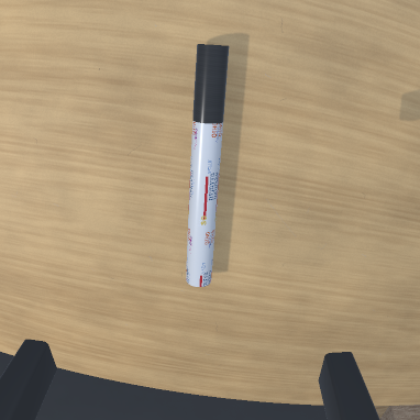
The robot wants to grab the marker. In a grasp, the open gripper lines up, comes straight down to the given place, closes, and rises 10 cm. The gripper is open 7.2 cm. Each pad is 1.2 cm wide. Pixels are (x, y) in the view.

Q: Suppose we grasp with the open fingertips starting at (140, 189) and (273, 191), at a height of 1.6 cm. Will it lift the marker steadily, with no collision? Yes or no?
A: No
